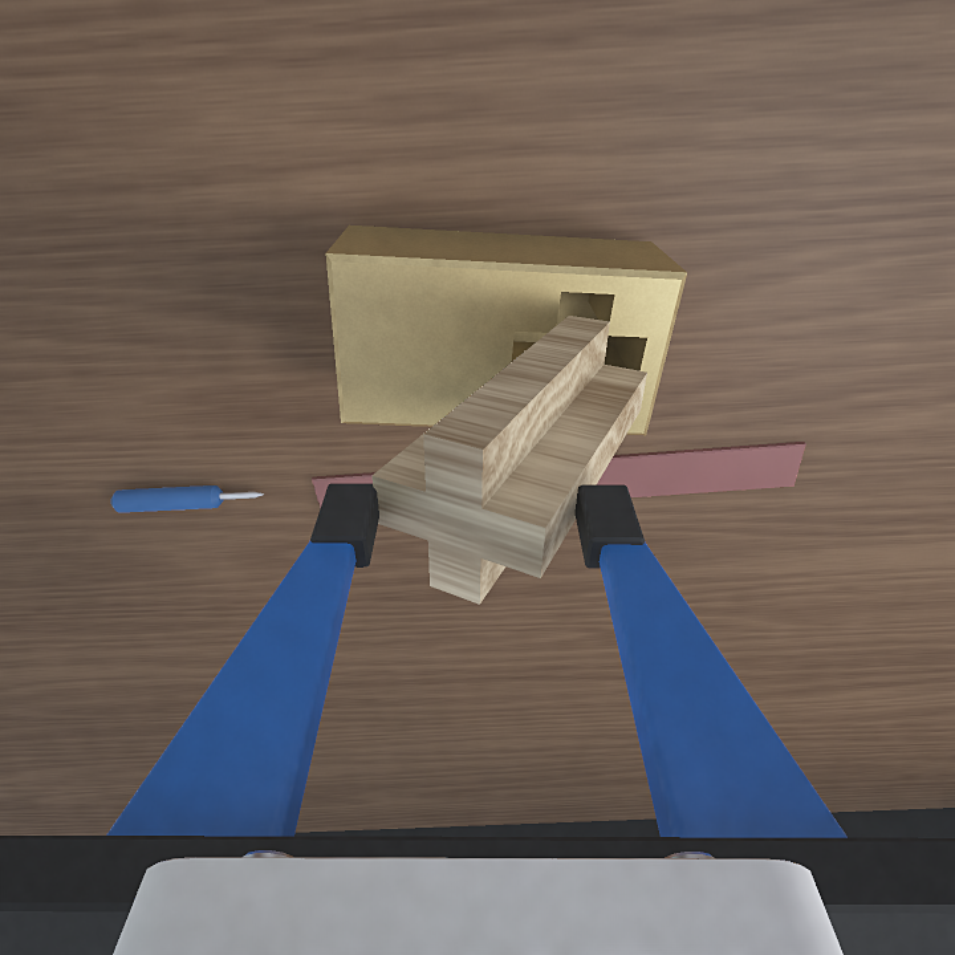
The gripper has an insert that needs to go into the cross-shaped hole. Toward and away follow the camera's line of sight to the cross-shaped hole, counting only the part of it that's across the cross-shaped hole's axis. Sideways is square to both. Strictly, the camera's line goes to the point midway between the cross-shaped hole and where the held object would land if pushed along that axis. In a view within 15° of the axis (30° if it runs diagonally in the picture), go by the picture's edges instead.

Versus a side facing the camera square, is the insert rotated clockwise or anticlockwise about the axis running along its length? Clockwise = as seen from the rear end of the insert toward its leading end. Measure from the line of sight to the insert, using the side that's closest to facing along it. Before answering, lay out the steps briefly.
Across its leading end, its midline runs from [524, 368] to [643, 391]
Square to the camera, that would run from [535, 339] to [628, 420]
So it's rolled about 32° anticlockwise
Answer: anticlockwise
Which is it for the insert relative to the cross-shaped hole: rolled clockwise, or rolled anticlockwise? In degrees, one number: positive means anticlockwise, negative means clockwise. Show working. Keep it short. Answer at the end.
Across its leading end, its midline runs from [524, 368] to [643, 391]
Matched to the cross-shaped hole, that would run from [525, 365] to [643, 394]
So it's rolled about 3° anticlockwise
Answer: 3
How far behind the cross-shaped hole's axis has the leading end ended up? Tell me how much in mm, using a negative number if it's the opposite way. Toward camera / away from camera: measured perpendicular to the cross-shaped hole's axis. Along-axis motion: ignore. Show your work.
Leading end at [582, 379], cross-shaped hole at [577, 359]
Gap along the axis ≈ 9.3 mm
Pushed straight in, it lands at [576, 365]
Its miss has a component of 5.8 px away from the viewer
Scale that way ≈ 3.24 px/mm
Offset = 5.8 / 3.24 = 1.8 mm
Answer: 1.8
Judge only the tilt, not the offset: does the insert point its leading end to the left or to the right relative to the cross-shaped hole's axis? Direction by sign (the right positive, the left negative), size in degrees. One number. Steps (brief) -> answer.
Leading end at [582, 379]
50 mm back along its center line: [506, 465]
If it were straight, that would be at [623, 487]
The difference has a component of 101.2 px to the left
At about 5.02 px/mm, that's 101.2 / 5.02 = 20.2 mm
Its rear end leans asin(20.2 / 50) = 24° that way, so its leading end points to the right
Answer: 24
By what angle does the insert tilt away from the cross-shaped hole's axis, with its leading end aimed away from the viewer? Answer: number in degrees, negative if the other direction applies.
14
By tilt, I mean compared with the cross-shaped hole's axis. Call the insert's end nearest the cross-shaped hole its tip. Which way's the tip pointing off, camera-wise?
Away from the camera.
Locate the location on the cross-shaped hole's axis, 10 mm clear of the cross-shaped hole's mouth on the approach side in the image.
[583, 373]
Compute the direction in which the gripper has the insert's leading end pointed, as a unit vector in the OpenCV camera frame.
[0.45, -0.48, 0.76]
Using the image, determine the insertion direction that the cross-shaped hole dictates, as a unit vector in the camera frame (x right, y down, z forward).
[-0.02, -0.56, 0.83]
